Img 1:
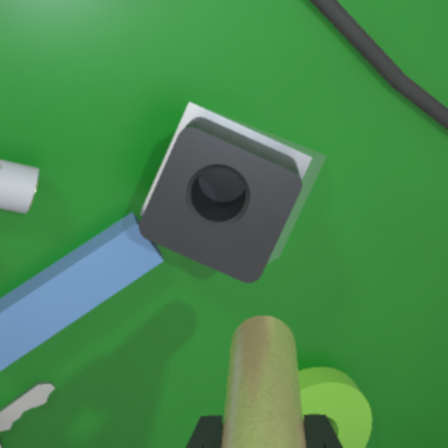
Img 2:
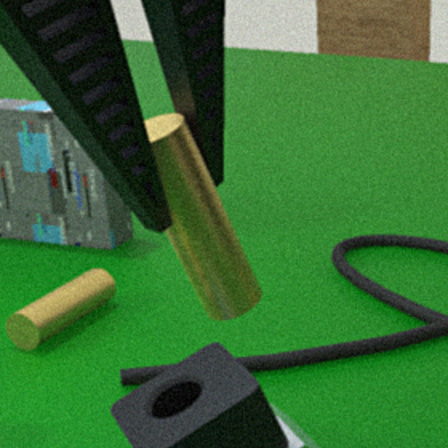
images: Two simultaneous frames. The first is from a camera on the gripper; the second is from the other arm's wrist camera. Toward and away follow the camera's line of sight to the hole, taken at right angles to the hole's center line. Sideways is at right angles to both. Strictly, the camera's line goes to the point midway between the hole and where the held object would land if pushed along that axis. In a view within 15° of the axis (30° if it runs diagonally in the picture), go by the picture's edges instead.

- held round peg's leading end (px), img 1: (263, 346)
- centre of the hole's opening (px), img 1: (217, 196)
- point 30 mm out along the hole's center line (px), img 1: (209, 225)
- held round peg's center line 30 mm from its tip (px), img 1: (263, 420)
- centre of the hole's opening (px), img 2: (174, 396)
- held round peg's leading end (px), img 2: (234, 302)
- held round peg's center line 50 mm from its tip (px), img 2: (159, 144)
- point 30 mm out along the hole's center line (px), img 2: (130, 321)
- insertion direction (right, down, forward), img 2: [0.29, 0.79, 0.54]
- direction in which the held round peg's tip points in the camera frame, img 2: [0.27, 0.79, 0.55]
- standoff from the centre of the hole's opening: 30.5 mm
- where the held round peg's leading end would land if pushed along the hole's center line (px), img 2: (274, 381)
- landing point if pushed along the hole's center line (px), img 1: (263, 297)
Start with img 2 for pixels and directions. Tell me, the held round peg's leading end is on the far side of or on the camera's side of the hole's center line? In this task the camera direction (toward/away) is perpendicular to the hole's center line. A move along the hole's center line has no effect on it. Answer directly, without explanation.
camera's side
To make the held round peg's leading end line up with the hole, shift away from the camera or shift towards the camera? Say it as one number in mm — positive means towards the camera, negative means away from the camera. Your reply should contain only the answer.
-19.5
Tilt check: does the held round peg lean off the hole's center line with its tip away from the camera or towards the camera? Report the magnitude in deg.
away, 1°
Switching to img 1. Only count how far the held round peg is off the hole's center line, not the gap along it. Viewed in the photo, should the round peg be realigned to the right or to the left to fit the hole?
Left
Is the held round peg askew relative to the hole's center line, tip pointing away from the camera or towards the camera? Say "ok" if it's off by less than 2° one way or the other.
ok
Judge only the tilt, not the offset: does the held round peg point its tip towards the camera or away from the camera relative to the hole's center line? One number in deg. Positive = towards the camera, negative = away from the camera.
+1
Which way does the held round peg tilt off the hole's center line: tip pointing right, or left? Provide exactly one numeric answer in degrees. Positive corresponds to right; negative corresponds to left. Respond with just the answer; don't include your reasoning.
0
